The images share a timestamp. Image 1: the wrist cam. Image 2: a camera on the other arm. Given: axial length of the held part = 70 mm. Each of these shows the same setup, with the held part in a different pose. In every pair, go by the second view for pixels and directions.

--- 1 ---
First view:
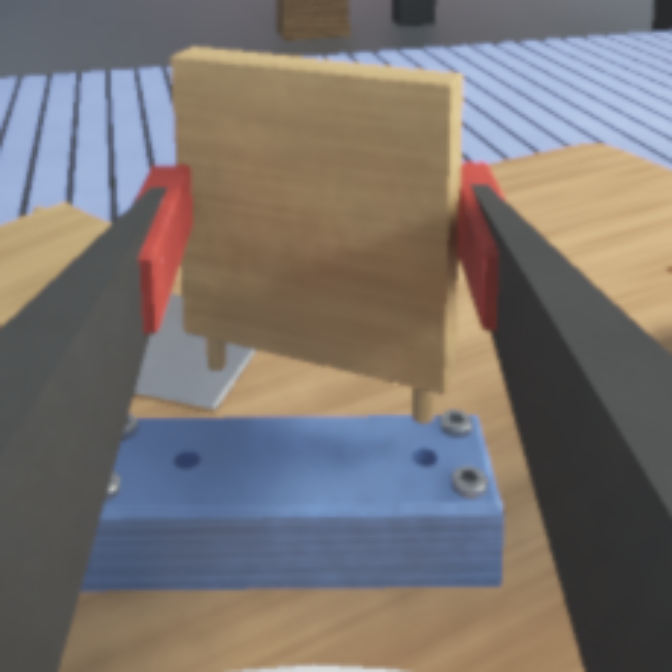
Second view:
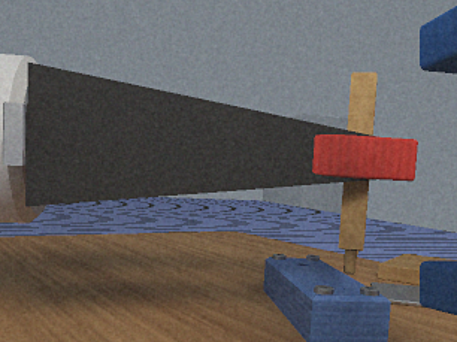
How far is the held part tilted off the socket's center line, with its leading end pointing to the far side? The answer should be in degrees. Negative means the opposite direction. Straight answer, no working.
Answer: 0
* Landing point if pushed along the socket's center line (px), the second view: (350, 277)

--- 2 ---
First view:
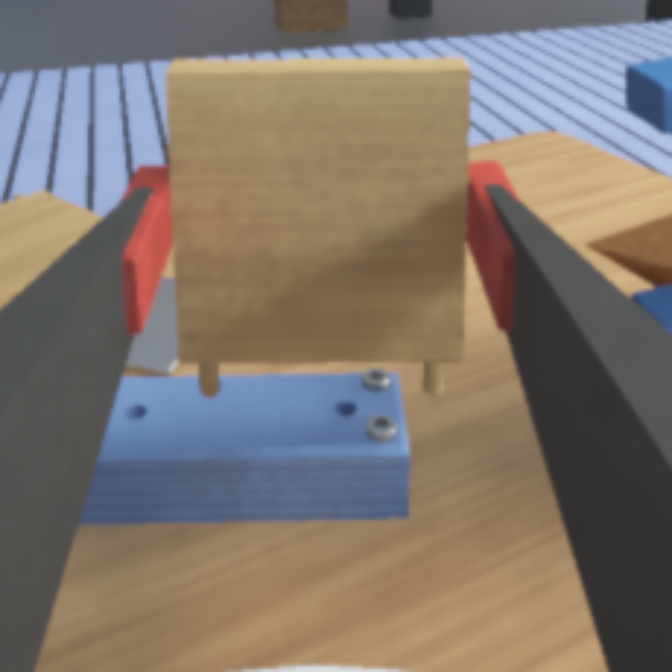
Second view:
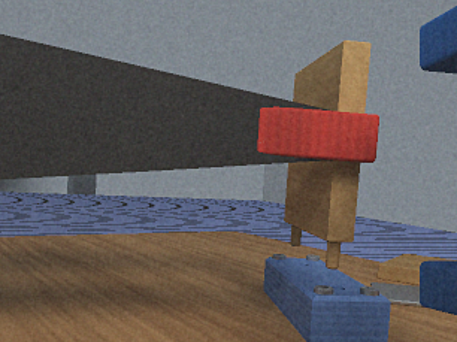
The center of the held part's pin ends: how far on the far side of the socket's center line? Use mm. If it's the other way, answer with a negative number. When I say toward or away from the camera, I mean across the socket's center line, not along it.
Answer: -19.9
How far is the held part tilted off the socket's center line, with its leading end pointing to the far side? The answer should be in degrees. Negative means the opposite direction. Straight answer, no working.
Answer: 0
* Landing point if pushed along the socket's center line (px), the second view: (309, 284)

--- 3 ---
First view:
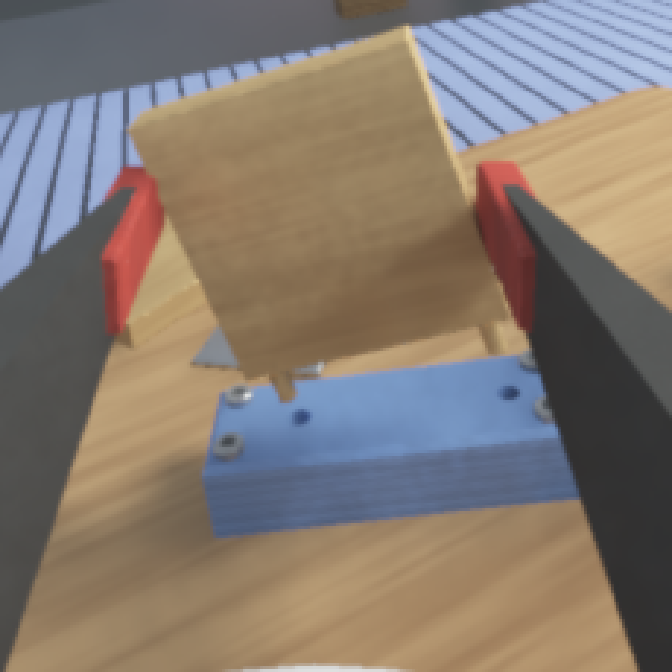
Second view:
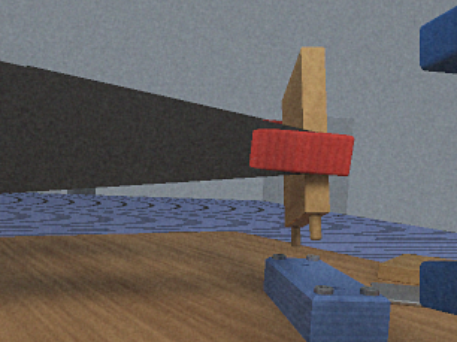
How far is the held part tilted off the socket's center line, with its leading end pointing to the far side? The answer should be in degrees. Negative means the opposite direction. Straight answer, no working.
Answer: -11
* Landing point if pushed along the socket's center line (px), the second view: (302, 274)

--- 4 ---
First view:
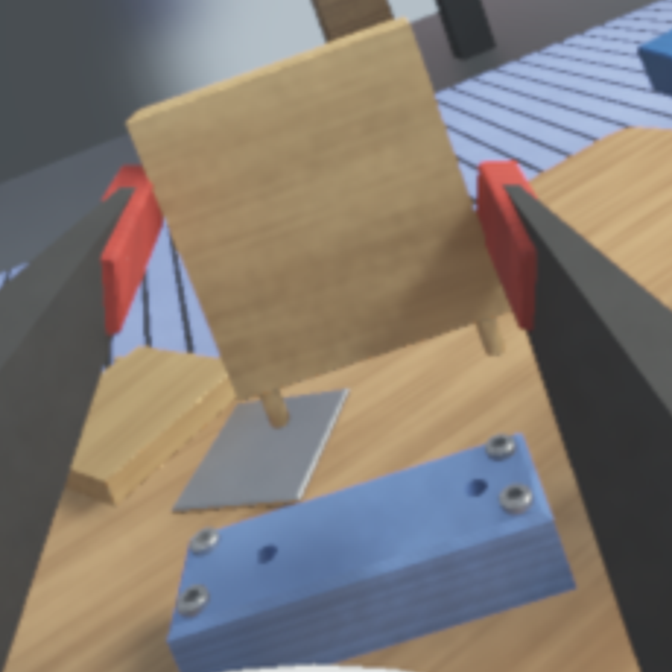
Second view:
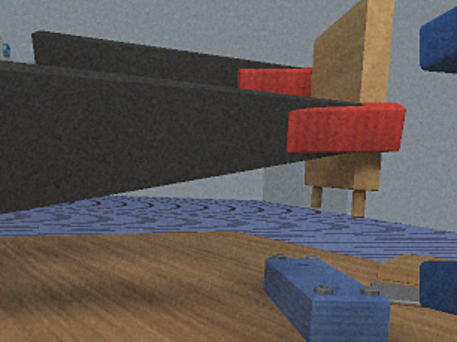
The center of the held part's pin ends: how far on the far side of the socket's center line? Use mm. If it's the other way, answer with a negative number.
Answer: -12.5
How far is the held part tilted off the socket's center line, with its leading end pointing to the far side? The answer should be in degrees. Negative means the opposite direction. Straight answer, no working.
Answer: 0
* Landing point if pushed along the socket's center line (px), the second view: (329, 282)

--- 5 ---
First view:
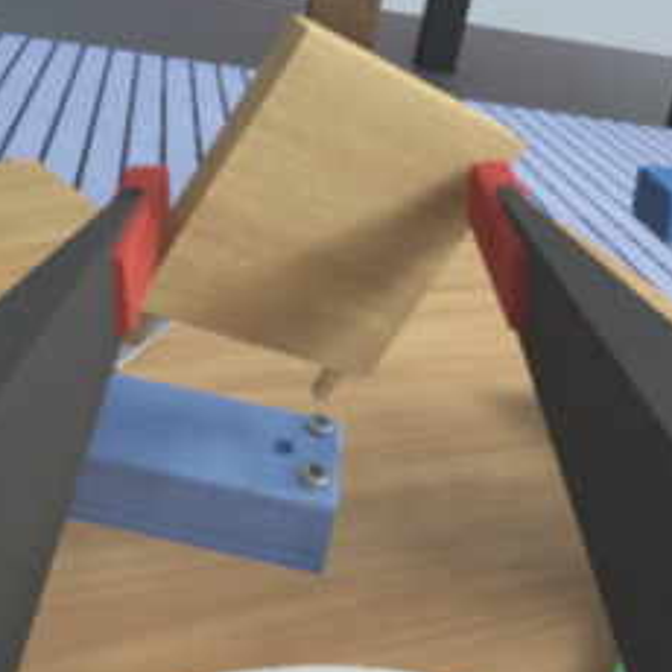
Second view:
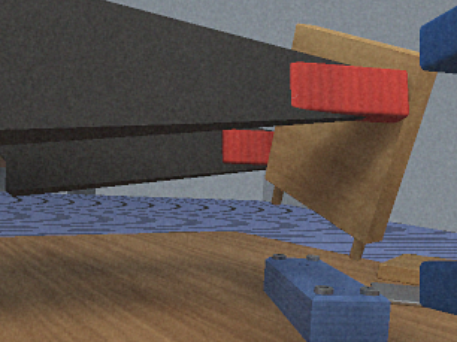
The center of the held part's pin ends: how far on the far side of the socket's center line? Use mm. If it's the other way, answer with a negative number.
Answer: -10.8
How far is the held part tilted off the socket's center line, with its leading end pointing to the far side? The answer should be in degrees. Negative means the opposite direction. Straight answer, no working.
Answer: 19
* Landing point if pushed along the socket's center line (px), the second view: (308, 279)

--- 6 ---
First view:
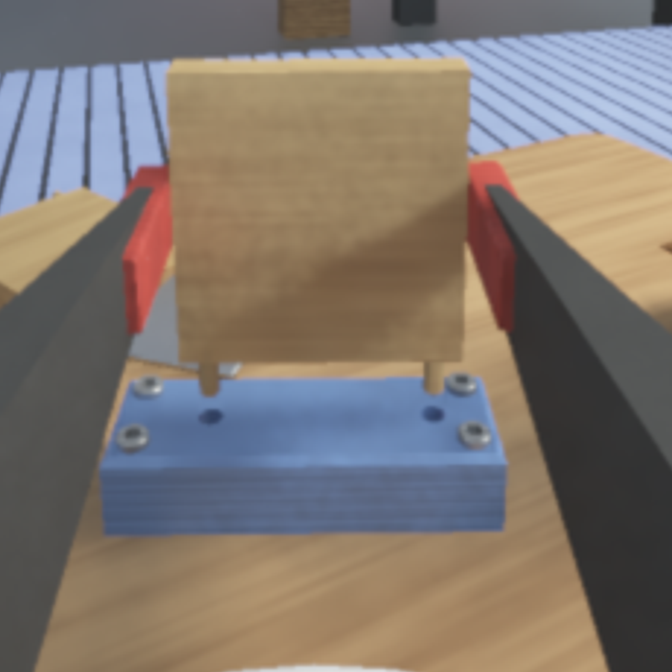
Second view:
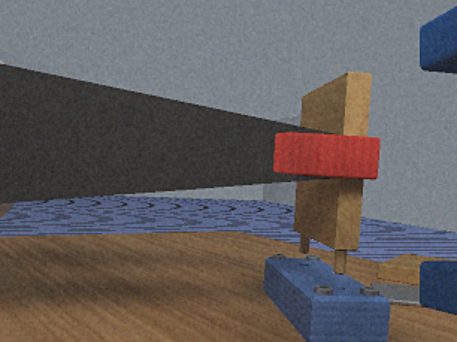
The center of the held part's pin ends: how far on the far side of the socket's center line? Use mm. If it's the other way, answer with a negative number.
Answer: 0.0
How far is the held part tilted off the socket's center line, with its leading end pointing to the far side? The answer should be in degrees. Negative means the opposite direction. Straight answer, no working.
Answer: 0
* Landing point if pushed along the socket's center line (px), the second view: (318, 275)
